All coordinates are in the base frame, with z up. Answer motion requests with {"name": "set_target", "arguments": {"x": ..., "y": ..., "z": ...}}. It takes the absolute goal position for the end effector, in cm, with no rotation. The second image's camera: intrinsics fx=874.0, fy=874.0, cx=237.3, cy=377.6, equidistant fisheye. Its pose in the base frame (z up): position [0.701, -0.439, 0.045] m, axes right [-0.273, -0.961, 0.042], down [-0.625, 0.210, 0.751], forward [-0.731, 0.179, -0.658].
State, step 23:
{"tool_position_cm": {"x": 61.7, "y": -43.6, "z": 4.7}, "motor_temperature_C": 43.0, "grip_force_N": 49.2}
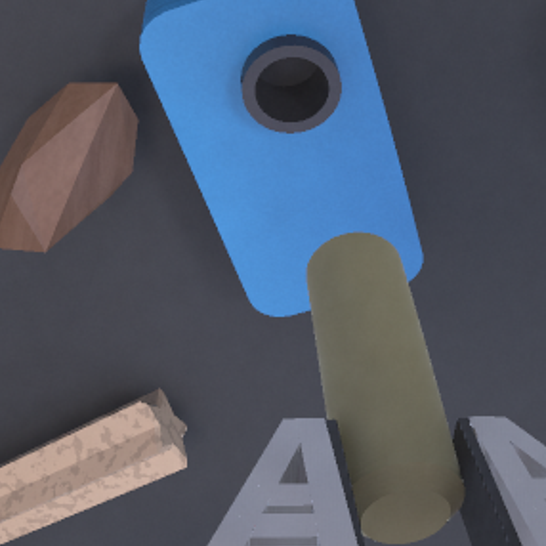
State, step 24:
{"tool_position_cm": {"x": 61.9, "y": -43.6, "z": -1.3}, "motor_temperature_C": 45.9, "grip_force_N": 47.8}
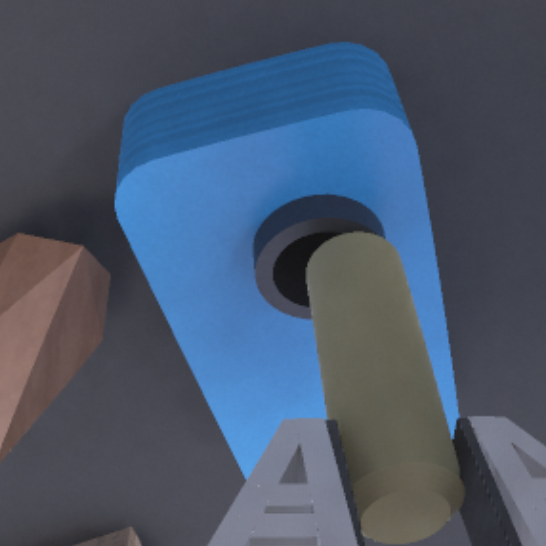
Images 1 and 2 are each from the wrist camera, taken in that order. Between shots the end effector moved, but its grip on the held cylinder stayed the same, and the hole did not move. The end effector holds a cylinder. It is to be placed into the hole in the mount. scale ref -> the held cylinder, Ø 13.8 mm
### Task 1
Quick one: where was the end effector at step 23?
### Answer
{"x": 61.7, "y": -43.6, "z": 4.7}

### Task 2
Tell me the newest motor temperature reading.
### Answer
45.9 C

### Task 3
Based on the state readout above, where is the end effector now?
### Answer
{"x": 61.9, "y": -43.6, "z": -1.3}
